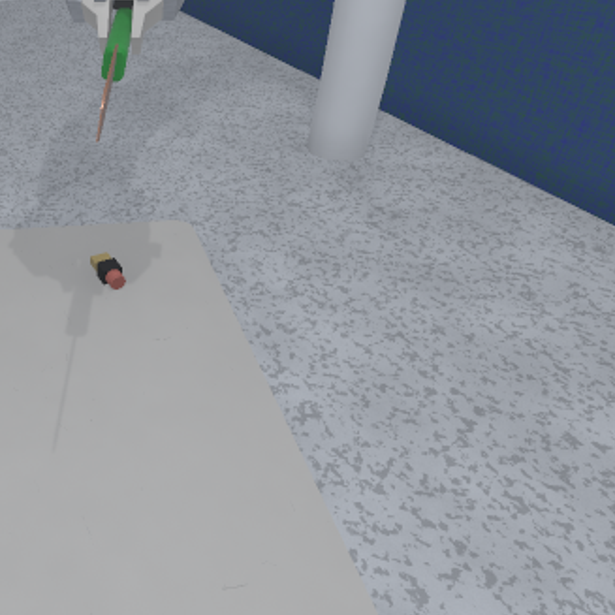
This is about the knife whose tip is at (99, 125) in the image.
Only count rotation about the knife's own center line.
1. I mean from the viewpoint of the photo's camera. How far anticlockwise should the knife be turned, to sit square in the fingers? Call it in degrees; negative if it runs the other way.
7
